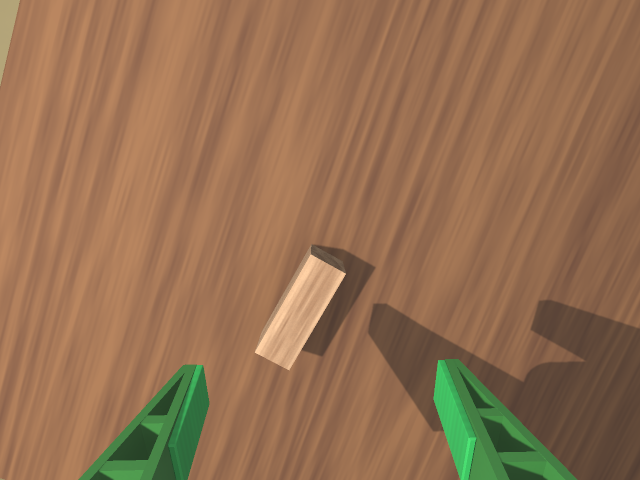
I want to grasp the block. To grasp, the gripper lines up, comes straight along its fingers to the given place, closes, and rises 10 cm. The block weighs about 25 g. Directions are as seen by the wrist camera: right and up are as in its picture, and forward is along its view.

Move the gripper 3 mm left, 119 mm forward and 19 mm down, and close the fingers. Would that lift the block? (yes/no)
no

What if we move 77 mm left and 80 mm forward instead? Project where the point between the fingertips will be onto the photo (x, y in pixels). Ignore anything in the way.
(173, 331)

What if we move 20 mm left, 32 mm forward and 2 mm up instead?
(273, 351)

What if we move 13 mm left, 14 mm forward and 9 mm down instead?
(285, 393)

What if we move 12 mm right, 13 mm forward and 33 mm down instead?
(354, 459)

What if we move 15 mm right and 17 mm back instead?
(372, 399)

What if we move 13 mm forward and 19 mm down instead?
(321, 421)

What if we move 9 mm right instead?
(349, 381)

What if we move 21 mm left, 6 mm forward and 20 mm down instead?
(260, 434)
